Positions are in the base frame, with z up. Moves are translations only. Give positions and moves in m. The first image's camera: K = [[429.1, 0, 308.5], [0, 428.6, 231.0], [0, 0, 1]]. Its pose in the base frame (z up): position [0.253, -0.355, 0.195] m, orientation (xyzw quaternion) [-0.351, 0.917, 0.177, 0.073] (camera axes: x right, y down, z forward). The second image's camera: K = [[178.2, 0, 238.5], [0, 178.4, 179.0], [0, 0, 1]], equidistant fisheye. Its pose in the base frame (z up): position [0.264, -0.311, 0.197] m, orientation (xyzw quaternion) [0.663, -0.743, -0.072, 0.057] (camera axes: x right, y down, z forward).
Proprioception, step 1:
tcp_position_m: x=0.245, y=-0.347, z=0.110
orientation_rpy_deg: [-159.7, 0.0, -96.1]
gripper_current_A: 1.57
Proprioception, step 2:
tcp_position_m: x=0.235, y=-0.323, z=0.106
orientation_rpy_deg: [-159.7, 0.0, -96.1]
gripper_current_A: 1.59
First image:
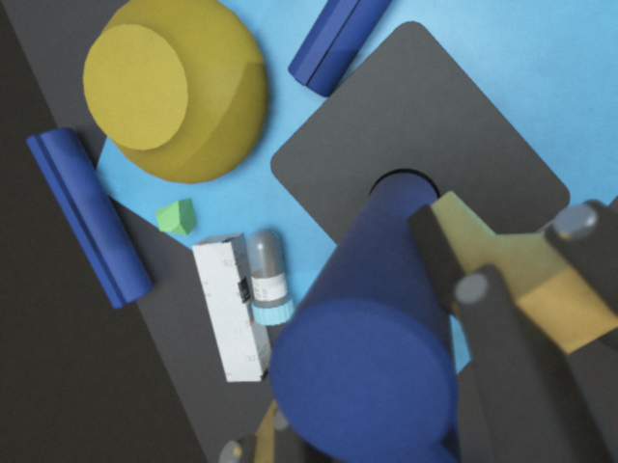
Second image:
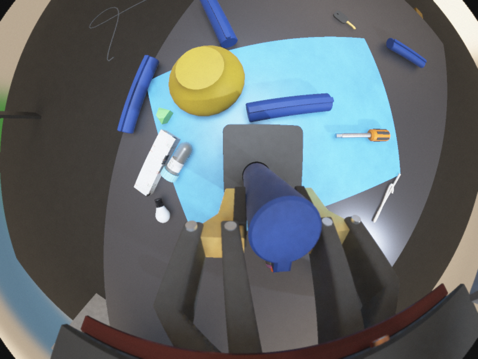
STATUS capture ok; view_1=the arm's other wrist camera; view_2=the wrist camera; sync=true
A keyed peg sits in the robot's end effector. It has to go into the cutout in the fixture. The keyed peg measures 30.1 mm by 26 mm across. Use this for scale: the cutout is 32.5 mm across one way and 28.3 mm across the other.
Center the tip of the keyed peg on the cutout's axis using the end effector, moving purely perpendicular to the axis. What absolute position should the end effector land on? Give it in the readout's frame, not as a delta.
x=0.235, y=-0.323, z=0.106
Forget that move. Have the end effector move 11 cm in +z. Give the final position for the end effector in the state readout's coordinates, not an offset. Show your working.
Now at x=0.235, y=-0.323, z=0.106
Move by x=0.000, y=0.000, z=0.110
x: 0.235 + 0.000 = 0.235
y: -0.323 + 0.000 = -0.323
z: 0.106 + 0.110 = 0.216
Answer: x=0.235, y=-0.323, z=0.216
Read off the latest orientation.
[-159.7, 0.0, -96.1]
